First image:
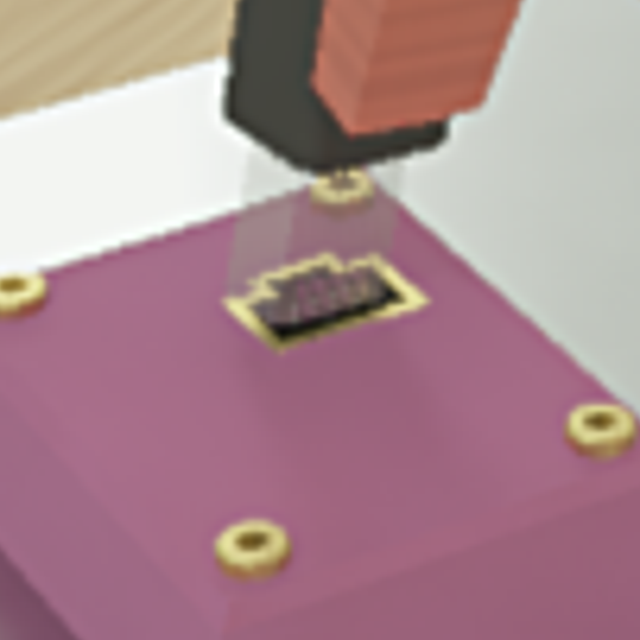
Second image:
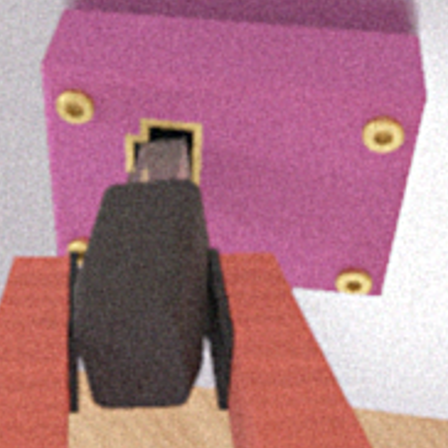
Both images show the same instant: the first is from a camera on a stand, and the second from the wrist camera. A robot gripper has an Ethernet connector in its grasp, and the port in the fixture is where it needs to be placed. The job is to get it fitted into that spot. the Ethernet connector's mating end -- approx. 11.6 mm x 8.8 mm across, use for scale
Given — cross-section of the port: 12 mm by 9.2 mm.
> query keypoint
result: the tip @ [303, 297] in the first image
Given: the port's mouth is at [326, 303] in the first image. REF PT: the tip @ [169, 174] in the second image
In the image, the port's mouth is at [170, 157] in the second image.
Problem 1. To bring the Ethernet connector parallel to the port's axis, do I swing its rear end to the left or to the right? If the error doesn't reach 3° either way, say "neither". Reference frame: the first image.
left
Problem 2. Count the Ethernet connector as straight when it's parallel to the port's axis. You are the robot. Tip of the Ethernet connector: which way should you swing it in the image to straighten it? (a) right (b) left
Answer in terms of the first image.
a
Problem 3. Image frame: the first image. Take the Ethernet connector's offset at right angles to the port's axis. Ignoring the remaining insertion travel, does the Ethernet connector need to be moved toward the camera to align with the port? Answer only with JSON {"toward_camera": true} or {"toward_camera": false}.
{"toward_camera": false}
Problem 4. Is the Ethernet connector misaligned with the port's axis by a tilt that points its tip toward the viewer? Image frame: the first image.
yes
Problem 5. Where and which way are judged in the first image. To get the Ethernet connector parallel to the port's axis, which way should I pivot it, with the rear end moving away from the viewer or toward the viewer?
toward
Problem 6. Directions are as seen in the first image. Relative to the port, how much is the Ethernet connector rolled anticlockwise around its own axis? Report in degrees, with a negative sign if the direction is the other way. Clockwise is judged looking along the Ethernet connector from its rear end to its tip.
+11
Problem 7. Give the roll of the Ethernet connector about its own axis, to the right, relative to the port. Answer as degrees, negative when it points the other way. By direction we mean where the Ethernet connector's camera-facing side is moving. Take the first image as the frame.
+11
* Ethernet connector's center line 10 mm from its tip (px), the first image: [322, 187]
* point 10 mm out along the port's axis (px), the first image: [323, 197]
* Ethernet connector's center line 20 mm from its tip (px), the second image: [154, 249]
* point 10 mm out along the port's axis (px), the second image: [161, 202]
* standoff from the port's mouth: 1.3 mm
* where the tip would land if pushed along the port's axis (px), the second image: [170, 168]
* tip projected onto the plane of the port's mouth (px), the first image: [303, 311]
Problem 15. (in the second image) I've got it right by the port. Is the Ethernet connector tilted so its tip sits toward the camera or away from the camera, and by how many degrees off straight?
Tip away from the camera, 11°
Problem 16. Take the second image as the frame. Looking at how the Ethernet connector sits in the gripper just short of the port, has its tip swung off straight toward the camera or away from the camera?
Its tip has swung 11° away from the camera.
